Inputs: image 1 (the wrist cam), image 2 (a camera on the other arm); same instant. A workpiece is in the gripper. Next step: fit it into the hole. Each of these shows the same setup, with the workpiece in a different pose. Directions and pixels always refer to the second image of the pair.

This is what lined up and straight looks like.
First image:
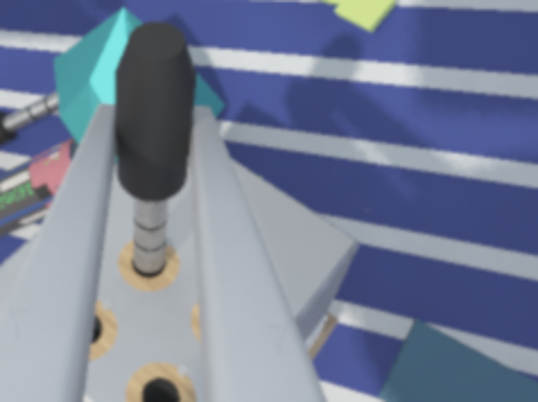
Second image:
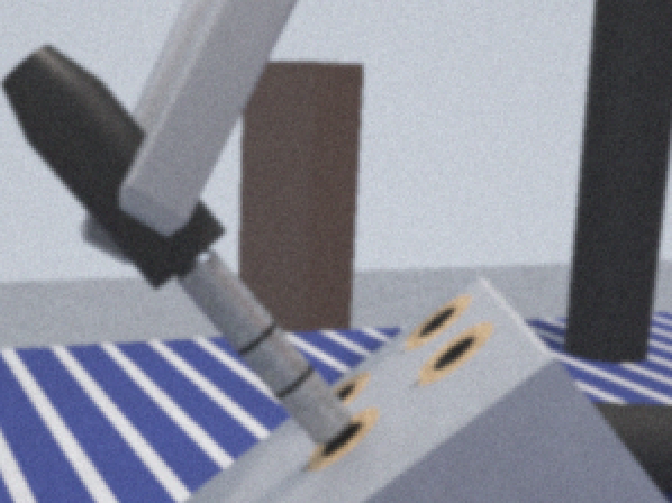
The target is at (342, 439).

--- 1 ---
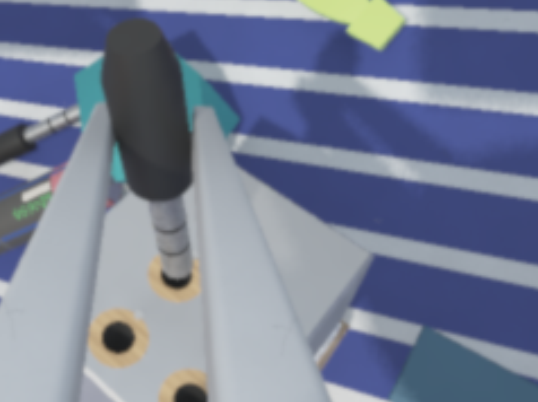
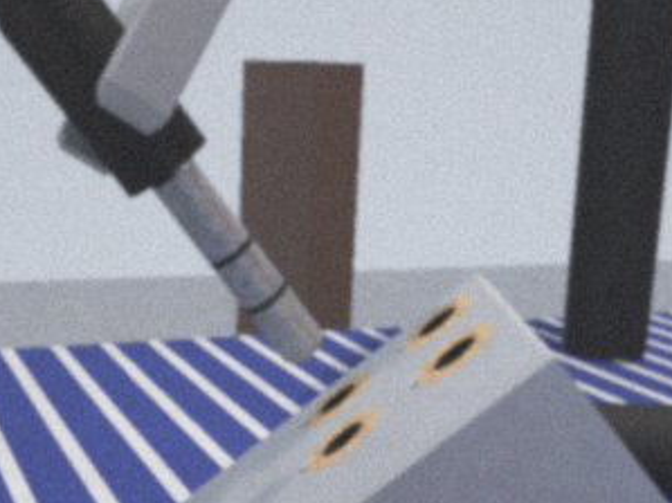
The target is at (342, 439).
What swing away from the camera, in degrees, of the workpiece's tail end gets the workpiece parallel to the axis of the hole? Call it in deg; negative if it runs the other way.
9
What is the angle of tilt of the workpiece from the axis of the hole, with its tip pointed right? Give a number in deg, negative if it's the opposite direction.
-2
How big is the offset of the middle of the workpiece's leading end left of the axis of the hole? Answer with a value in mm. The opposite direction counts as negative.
-3.9
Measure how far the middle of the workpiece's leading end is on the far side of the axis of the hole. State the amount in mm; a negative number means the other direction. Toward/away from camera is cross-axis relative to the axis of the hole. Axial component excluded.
2.0
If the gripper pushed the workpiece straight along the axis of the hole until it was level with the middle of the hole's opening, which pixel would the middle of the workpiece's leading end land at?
(361, 417)

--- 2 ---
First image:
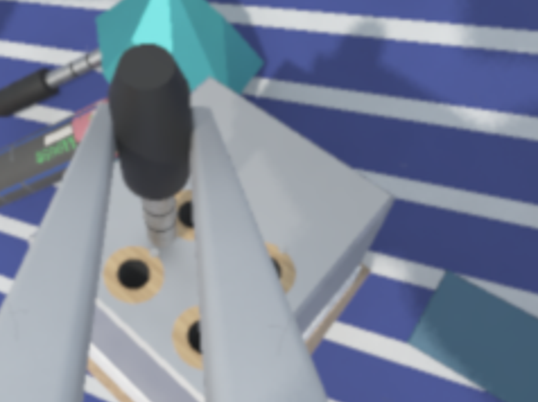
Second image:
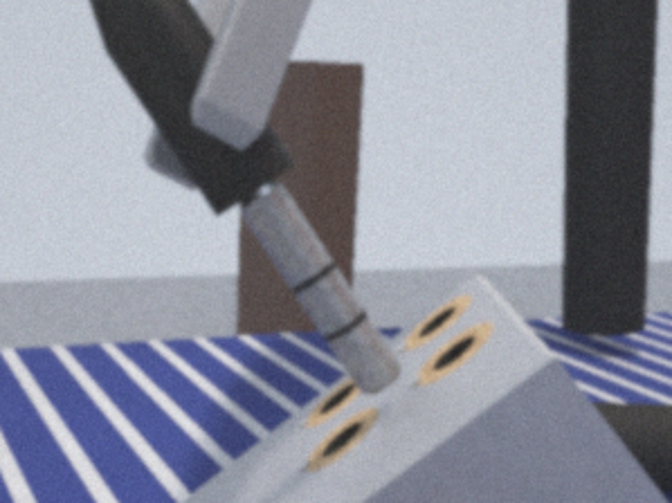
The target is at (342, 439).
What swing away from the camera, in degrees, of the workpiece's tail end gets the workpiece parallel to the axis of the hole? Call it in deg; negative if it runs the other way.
-1
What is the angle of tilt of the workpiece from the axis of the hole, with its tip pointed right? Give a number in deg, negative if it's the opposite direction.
-6
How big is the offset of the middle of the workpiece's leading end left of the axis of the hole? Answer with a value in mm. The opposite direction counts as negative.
-8.9
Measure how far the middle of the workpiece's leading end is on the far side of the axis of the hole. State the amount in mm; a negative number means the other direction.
-2.2
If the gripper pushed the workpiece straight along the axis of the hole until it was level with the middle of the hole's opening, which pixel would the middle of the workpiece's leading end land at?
(396, 399)

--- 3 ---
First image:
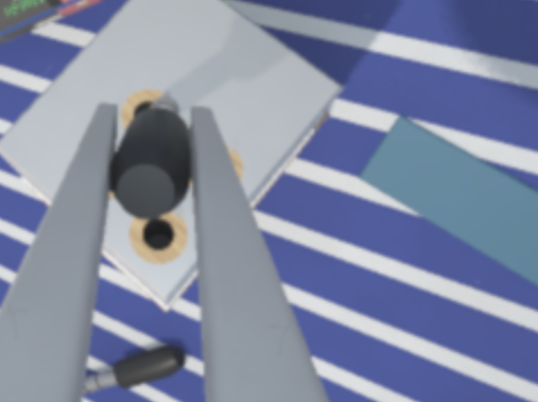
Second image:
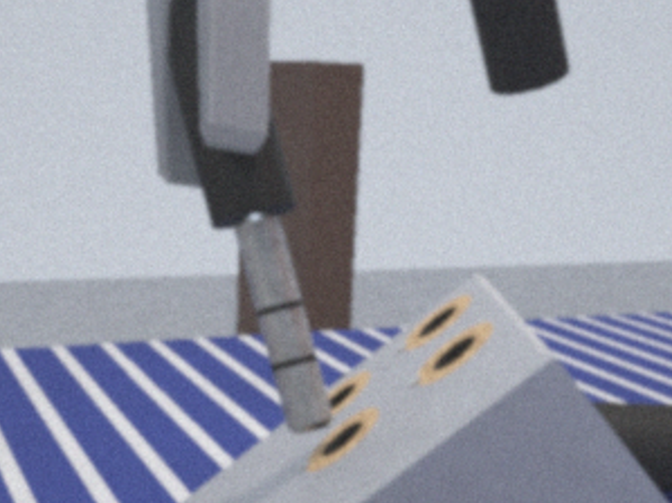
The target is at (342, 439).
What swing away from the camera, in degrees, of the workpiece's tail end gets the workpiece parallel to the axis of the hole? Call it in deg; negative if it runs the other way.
-12
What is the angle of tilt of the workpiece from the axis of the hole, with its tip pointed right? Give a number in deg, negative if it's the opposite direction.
-25
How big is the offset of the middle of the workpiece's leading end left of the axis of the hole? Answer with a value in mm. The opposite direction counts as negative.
2.3
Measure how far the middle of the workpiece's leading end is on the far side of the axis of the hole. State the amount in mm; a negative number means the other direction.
3.0
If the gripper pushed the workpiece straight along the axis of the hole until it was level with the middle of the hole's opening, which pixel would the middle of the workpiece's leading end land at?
(325, 445)

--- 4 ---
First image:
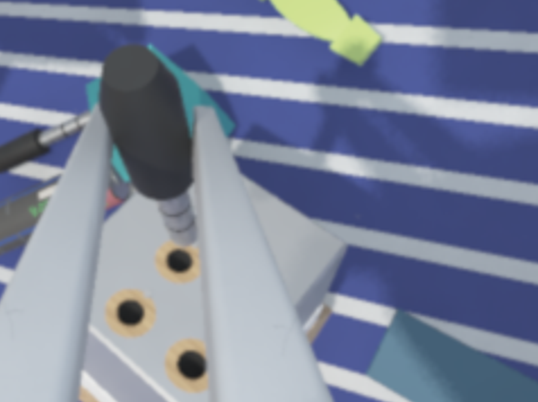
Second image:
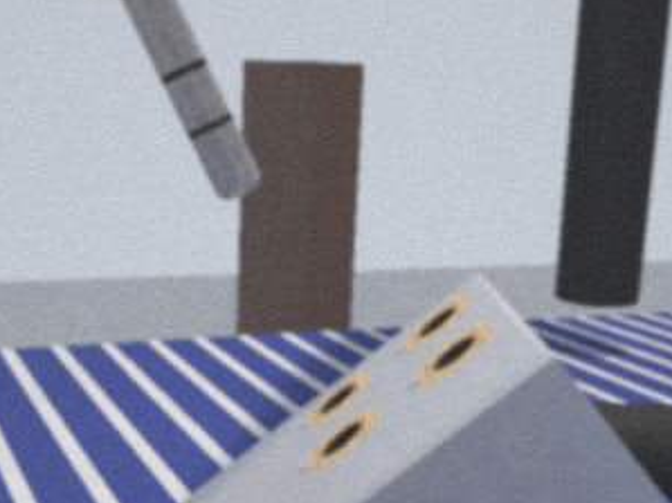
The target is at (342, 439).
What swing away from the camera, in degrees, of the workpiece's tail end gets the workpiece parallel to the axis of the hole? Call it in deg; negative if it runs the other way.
4
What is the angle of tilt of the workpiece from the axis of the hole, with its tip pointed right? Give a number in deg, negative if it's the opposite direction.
-14
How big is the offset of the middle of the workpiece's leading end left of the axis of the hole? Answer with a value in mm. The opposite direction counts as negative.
-10.7
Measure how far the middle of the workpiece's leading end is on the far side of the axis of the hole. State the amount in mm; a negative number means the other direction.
5.7
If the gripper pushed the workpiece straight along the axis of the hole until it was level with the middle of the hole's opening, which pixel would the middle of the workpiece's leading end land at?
(395, 380)
